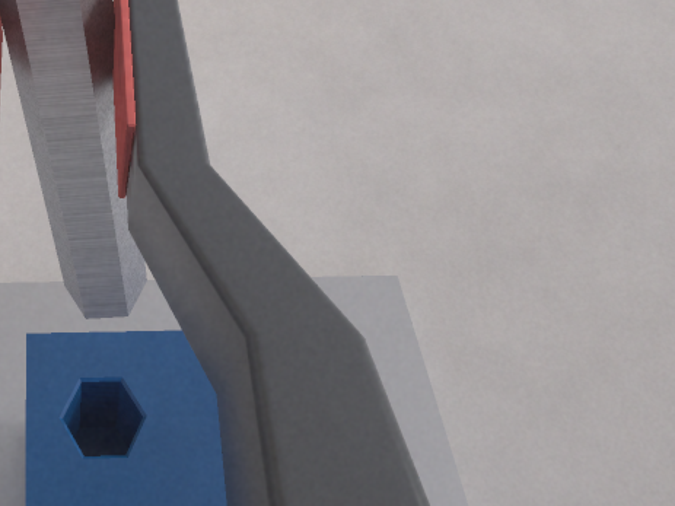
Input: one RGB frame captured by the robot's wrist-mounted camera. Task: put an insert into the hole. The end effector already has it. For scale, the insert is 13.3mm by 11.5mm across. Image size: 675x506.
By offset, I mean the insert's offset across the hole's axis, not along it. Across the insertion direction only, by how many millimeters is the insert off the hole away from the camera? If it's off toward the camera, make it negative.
+7.3 mm
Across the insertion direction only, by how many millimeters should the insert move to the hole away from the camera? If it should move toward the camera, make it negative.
-7.3 mm
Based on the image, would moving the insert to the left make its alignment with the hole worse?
Yes
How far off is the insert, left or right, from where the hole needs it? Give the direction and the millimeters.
1.3 mm left
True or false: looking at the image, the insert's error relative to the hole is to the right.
False
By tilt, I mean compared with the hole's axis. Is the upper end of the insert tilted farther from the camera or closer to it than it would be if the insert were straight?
farther
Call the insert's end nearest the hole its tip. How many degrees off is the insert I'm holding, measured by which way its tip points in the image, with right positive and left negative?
7°
